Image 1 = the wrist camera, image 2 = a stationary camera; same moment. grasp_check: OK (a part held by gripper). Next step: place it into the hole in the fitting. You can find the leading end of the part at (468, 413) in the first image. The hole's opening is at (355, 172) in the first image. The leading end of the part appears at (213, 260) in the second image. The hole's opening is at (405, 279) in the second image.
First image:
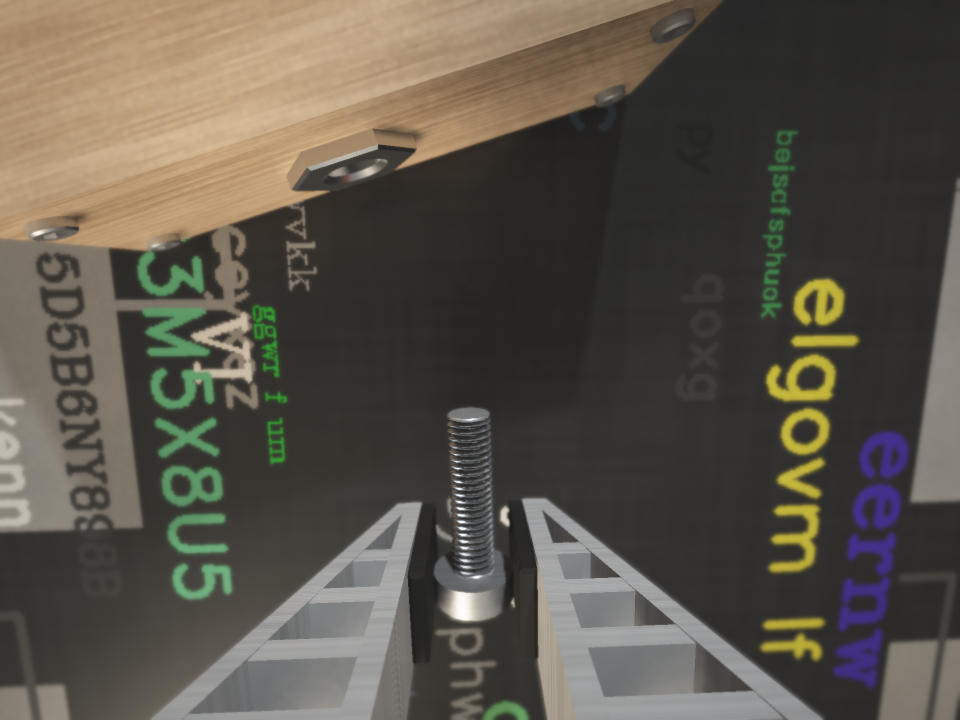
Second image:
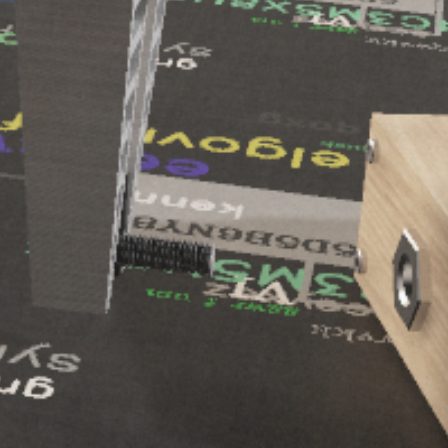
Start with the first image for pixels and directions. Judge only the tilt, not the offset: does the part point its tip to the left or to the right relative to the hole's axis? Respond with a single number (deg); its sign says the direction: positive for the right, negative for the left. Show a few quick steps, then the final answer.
Tip at (468, 413)
20 mm back along its center line: (473, 548)
If it were straight, that would be at (512, 541)
The difference has a component of 39.3 px to the left
At about 7.06 px/mm, that's 39.3 / 7.06 = 5.6 mm
Its rear end leans asin(5.6 / 20) = 16° that way, so its tip points to the right
Answer: +16
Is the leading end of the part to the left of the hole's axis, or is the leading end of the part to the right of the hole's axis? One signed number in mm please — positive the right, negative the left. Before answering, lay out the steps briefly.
Tip at (468, 413), hole at (355, 172)
Gap along the axis ≈ 34.9 mm
Pushed straight in, it lands at (380, 153)
Its miss has a component of 29.6 px to the right
Scale that way ≈ 7.84 px/mm
Offset = 29.6 / 7.84 = 3.8 mm
Answer: +3.8
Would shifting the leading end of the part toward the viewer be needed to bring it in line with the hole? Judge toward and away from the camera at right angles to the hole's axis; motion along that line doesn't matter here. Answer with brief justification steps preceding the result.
The first image: tip at (468, 413), hole at (355, 172)
The second image: tip at (213, 260), hole at (405, 279)
Let g be the gap along the axis, d the offset away from the first image's camera, and s the offset to the right in the first image
s ≈ 3.8 mm
In the first image it looks 32.8 mm out along the axis: 0.97 g + 0.23 d - 0.01 s = 32.8
In the second image it looks -2.8 mm across the axis (down is positive): 0.88 d + 0.48 s = -2.8
Solving: g = 35.1 mm, d = -5.3 mm
Answer: No
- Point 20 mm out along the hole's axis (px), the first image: (405, 315)
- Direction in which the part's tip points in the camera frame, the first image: [-0.03, -0.98, -0.18]
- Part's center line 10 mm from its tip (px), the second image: (154, 253)
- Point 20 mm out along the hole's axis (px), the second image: (292, 278)
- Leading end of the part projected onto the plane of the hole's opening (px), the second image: (414, 262)
